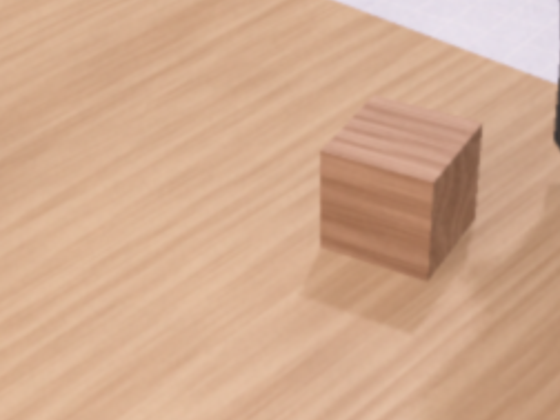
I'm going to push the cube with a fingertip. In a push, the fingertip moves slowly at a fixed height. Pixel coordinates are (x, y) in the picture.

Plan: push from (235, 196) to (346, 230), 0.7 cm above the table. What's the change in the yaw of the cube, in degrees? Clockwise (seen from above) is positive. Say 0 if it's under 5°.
-40

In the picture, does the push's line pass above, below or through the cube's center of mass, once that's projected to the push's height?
Below it
